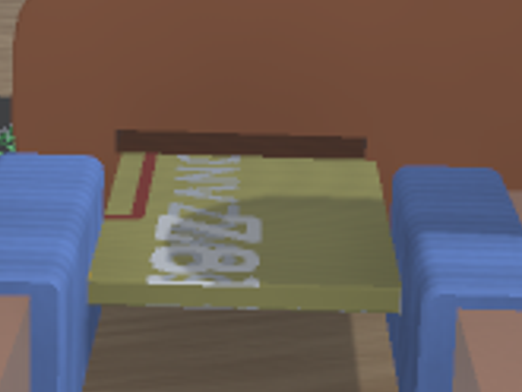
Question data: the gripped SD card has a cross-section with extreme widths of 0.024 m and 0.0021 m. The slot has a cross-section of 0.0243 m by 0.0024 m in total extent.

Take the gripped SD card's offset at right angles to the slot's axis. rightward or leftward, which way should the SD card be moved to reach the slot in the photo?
leftward
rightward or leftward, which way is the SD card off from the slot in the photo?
rightward
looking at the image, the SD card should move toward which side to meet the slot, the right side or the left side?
the left side
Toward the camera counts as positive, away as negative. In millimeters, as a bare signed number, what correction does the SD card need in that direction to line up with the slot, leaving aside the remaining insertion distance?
0.8
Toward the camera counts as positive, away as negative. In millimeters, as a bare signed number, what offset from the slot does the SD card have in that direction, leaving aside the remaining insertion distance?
-0.8
